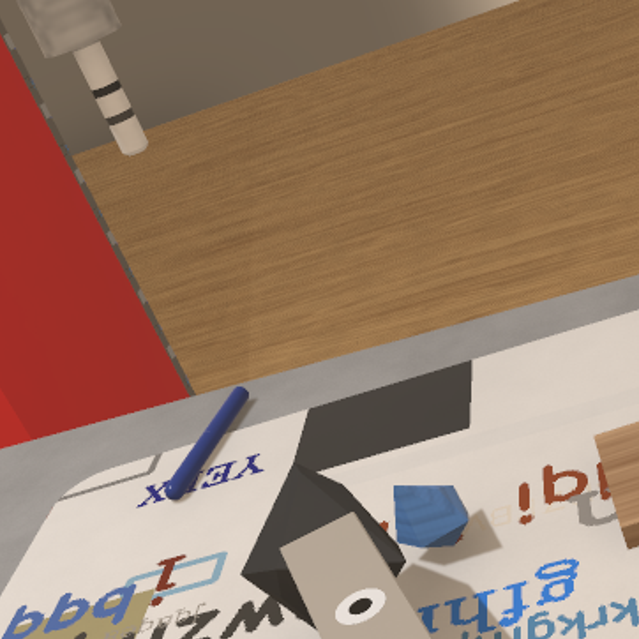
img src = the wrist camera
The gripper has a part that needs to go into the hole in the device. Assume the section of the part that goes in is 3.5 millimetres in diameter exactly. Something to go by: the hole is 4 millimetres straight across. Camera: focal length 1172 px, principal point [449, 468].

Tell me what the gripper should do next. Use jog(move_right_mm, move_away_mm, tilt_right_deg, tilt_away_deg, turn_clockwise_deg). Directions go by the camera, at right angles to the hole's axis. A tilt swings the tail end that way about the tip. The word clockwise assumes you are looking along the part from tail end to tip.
jog(0.0, 0.1, 0, 0, 0)
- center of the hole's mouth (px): [360, 606]
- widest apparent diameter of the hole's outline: 25 px
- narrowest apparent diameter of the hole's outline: 14 px
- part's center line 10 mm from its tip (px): [99, 74]
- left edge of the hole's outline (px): [349, 612]
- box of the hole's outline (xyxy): [348, 598, 372, 614]
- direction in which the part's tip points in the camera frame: [0.33, 0.81, 0.49]
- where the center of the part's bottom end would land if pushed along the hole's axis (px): [360, 606]
